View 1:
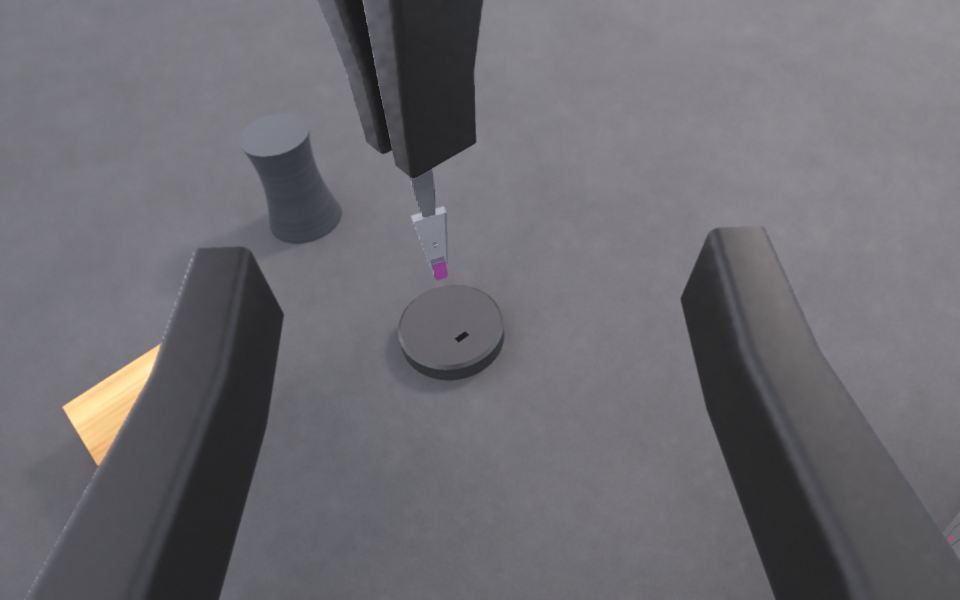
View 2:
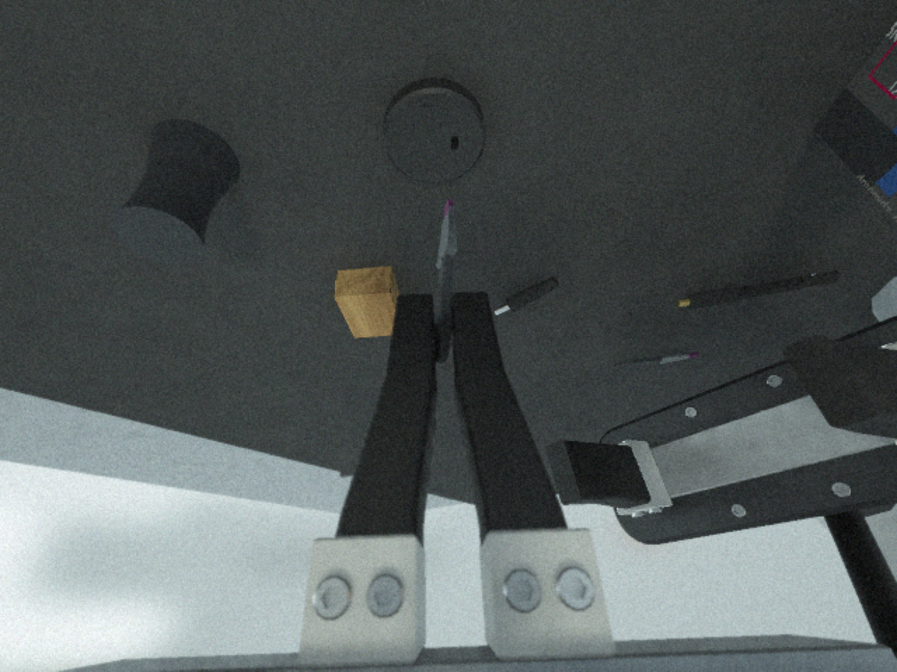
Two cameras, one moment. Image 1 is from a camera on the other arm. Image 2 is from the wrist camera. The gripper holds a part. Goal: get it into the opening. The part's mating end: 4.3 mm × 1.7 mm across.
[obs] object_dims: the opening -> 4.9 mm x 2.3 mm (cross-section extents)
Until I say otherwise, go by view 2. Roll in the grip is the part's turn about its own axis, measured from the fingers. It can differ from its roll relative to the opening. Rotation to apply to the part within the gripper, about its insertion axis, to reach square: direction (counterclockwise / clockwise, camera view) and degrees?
counterclockwise, 21°
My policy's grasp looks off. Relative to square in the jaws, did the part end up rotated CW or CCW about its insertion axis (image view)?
CW
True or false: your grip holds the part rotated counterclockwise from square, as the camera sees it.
False
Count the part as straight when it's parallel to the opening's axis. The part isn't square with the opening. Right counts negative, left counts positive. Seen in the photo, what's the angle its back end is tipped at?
4°
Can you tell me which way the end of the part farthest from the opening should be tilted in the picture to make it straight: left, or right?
Right
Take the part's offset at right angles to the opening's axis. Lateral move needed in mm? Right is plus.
3.4 mm
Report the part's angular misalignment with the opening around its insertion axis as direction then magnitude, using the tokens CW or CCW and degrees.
CW 21
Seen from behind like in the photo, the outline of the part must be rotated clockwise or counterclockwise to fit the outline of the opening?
counterclockwise
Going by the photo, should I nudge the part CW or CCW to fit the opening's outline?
Nudge it 21° CCW.
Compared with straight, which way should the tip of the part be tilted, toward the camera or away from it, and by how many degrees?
Toward the camera, 2°
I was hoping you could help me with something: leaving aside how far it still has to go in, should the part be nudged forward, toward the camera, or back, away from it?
forward
